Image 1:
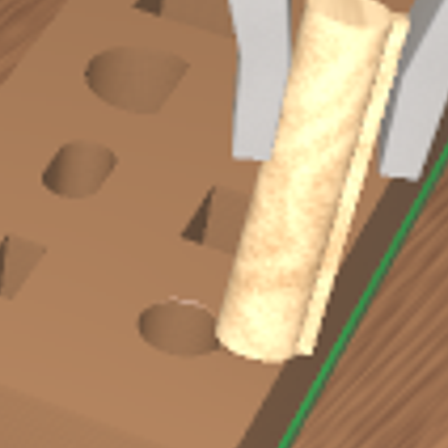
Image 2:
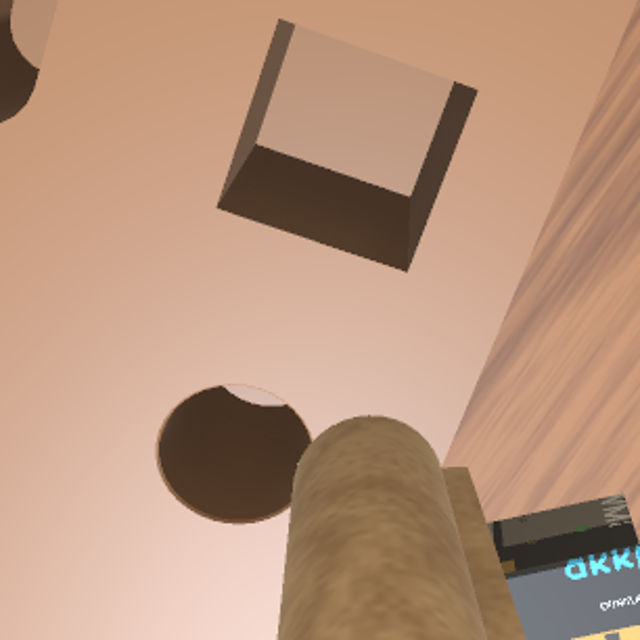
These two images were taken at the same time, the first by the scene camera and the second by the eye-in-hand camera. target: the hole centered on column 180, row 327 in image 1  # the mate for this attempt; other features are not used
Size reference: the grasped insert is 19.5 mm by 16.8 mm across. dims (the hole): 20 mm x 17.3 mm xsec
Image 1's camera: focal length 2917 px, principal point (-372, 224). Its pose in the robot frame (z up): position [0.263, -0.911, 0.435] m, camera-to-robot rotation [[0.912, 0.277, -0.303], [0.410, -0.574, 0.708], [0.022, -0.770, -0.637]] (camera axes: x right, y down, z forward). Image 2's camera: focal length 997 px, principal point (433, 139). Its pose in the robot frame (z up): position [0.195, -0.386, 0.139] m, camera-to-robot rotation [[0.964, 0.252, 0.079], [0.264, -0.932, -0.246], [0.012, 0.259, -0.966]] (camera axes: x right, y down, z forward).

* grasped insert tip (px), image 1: (256, 338)
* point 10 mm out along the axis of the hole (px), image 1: (187, 290)
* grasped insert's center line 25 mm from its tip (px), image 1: (286, 232)
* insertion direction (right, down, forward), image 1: [-0.02, 0.77, 0.64]
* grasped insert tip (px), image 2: (368, 489)
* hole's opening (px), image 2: (235, 455)
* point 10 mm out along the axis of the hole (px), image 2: (217, 510)
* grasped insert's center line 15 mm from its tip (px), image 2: (373, 552)
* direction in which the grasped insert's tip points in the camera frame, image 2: [-0.10, -0.06, 0.99]
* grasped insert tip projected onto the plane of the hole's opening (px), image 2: (369, 478)
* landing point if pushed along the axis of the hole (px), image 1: (254, 346)
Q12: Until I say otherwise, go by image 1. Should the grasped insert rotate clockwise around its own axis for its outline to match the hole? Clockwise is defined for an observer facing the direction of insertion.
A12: yes
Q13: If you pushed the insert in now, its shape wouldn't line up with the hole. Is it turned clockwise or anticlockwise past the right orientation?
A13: It's turned anticlockwise past it.
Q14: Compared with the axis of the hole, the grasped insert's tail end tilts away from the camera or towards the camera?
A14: away
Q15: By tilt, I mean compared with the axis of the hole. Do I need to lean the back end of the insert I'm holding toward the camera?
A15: Yes.
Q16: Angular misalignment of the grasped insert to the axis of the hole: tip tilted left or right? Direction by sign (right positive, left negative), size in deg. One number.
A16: -3
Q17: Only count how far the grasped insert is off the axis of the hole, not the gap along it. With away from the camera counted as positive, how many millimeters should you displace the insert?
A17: 1 mm
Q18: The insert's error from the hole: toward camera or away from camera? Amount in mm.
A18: Toward camera, 1 mm.
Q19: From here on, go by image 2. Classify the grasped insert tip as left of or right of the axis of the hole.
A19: right
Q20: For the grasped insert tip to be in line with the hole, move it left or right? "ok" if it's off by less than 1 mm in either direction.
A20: left
